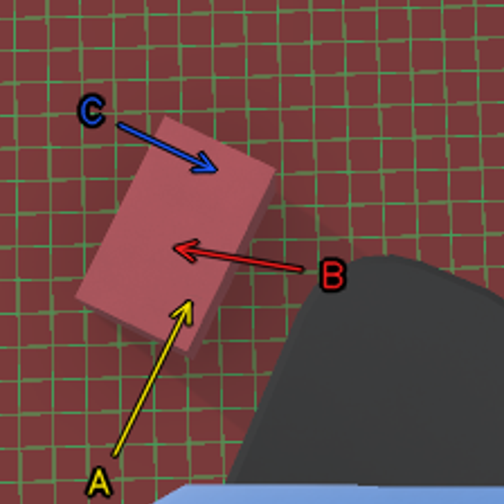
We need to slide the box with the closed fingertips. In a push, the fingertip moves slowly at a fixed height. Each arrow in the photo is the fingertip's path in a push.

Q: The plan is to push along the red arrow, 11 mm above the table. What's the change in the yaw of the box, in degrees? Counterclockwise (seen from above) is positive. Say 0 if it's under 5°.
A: 0
